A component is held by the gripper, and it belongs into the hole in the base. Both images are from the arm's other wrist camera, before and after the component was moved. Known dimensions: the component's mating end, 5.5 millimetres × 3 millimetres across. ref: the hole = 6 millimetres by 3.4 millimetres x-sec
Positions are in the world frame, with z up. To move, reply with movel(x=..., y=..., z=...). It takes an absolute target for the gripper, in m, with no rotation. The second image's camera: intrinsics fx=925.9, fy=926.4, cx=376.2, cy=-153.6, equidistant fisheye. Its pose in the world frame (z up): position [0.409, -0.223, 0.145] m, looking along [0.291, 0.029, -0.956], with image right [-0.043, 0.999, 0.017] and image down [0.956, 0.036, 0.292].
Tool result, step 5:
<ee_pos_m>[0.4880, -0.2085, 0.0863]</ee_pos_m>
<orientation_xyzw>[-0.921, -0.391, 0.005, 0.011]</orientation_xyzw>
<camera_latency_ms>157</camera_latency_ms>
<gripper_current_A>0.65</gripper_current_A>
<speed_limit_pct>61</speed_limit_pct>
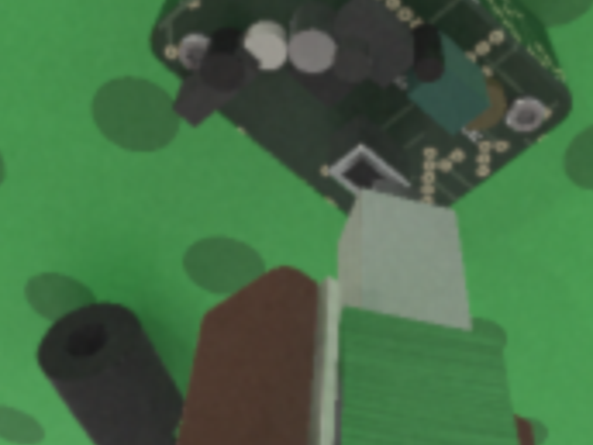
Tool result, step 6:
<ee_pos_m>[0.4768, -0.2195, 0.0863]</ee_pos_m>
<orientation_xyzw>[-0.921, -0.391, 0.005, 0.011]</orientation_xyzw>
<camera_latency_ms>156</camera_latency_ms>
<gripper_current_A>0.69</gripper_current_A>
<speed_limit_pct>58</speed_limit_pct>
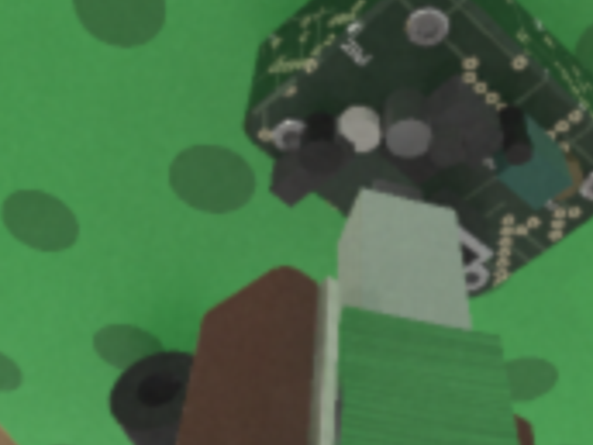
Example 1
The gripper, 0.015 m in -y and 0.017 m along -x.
movel(x=0.4598, y=-0.2345, z=0.0863)
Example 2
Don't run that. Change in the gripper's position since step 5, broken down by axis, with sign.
[-0.0112, -0.0110, 0.0000]
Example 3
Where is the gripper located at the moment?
[0.4768, -0.2195, 0.0863]
